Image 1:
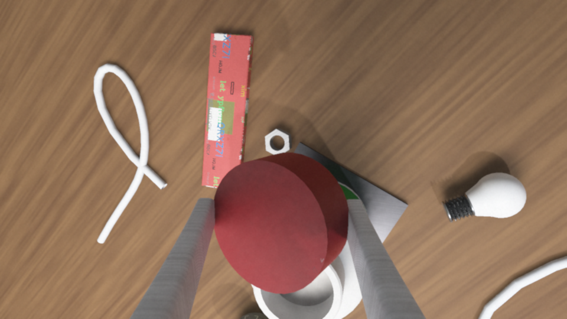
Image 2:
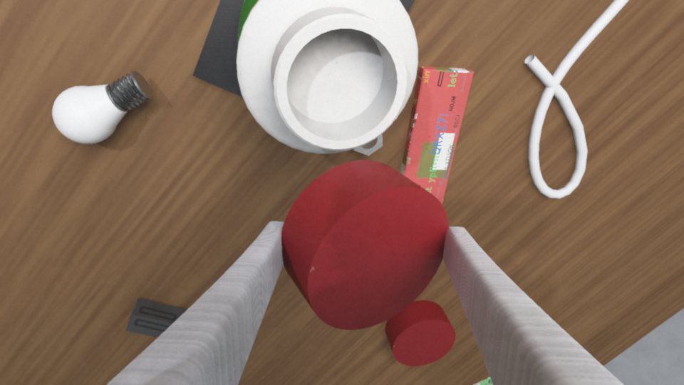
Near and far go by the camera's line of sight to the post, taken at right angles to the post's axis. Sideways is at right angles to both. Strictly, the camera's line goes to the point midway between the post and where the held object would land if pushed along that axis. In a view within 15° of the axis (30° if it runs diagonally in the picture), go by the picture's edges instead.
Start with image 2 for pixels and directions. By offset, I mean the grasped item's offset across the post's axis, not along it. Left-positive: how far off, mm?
16.6 mm
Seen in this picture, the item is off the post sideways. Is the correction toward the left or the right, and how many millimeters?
Toward the right, 16.6 mm
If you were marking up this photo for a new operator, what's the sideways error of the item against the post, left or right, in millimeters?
Left, 16.6 mm
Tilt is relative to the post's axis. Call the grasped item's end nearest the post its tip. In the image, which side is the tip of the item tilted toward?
Left
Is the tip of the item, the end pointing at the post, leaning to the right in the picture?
No
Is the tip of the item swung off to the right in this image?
No.
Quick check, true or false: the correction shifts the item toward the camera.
True
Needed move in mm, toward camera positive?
37.0 mm
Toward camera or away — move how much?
37.0 mm toward the camera.
